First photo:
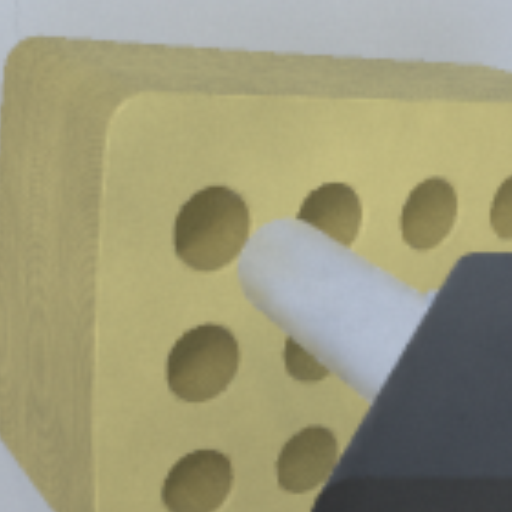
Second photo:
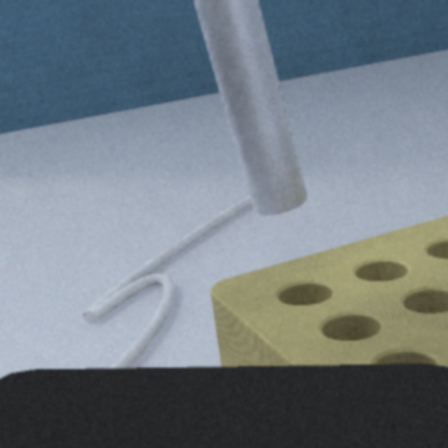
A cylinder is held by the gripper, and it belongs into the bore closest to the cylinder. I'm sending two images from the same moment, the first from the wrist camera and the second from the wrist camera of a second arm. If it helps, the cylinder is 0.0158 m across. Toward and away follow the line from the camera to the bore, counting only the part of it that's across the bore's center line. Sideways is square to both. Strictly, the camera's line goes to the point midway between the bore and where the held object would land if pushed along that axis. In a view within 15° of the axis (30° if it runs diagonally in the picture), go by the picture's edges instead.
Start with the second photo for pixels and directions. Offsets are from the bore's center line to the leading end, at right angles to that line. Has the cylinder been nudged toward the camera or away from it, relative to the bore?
Away from it
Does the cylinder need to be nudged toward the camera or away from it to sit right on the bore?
Toward it
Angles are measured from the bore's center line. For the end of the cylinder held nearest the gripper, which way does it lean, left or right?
left
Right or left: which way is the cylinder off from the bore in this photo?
It's off to the left.
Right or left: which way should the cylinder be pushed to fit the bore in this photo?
It should be pushed to the right.
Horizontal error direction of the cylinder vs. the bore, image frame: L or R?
L
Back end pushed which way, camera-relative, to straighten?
Away from the camera.
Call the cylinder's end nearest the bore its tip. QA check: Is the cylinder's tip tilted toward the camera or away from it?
The tip is tilted 3° away from the camera.
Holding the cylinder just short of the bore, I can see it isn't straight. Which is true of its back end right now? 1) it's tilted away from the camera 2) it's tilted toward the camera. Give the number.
2
